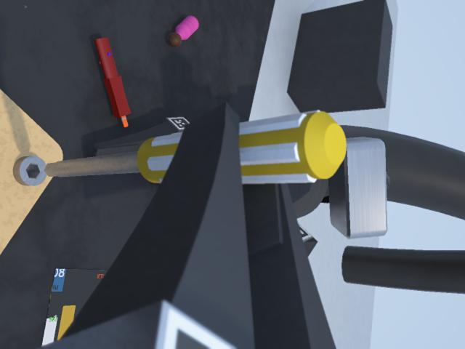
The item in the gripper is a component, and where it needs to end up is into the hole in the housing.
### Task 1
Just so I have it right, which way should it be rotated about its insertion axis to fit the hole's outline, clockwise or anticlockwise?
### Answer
Clockwise

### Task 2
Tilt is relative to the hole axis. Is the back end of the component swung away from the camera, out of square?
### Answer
No

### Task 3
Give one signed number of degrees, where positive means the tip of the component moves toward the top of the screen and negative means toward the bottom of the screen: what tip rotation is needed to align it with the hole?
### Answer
2

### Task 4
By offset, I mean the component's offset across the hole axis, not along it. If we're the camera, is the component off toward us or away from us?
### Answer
toward us
